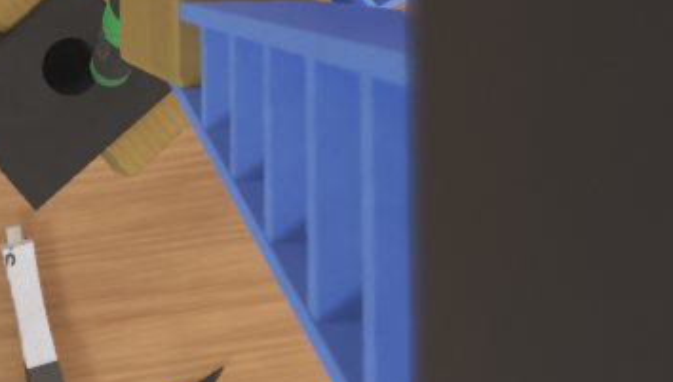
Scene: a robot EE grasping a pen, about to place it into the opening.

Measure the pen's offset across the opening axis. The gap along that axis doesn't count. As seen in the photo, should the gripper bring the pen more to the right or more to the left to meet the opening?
It should bring it more to the left.

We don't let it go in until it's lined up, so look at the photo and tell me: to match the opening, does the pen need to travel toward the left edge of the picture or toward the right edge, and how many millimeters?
Toward the left edge, 7.6 mm

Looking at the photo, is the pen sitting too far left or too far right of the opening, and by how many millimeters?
Too far right, 7.6 mm

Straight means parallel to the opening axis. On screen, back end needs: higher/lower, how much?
Lower, 13°

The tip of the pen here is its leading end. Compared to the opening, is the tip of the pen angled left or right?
Right.

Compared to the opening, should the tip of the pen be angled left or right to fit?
Left.
